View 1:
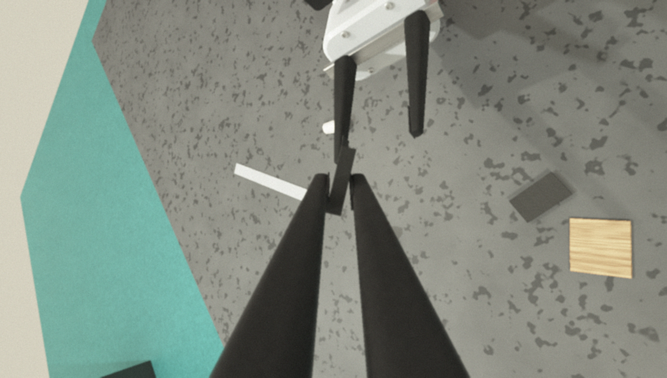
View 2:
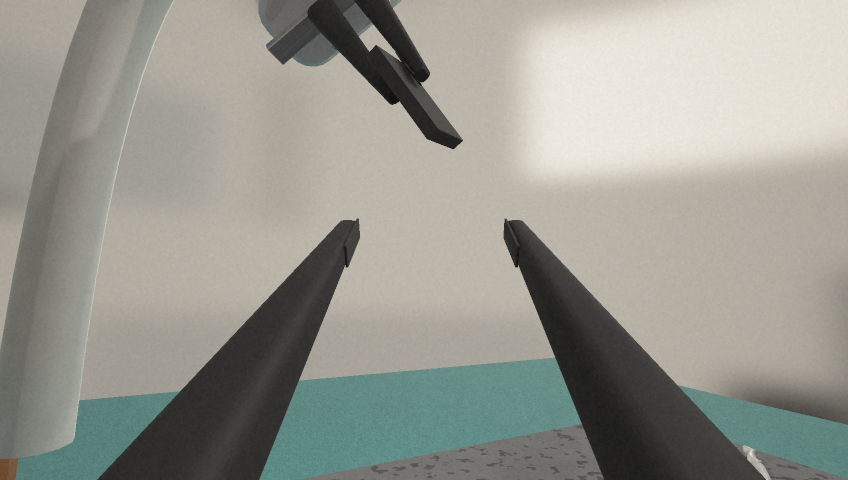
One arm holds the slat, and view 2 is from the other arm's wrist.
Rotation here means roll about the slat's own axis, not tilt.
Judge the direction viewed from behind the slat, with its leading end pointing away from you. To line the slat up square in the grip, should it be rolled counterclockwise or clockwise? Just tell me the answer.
counterclockwise
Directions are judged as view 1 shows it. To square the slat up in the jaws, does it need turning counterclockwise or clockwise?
counterclockwise
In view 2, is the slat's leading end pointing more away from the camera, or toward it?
toward
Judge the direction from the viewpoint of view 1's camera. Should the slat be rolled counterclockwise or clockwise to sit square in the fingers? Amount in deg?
13° counterclockwise
